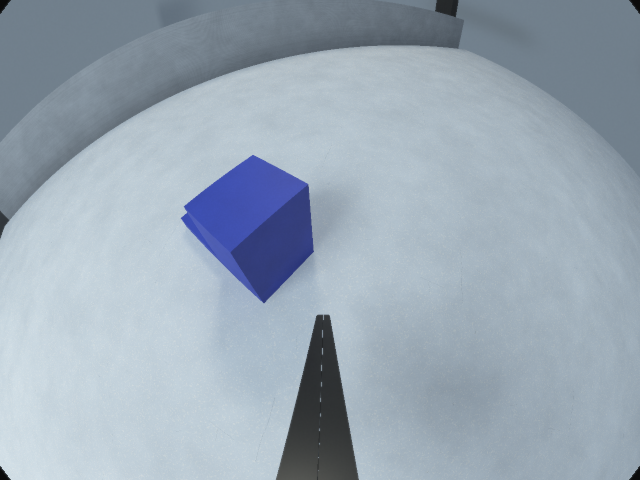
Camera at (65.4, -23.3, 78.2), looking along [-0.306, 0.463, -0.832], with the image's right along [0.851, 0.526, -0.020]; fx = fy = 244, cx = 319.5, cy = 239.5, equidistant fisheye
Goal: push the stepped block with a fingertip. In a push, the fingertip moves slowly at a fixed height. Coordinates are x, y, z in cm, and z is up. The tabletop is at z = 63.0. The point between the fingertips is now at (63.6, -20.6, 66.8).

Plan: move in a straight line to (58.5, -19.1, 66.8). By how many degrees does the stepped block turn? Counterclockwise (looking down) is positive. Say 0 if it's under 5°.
0
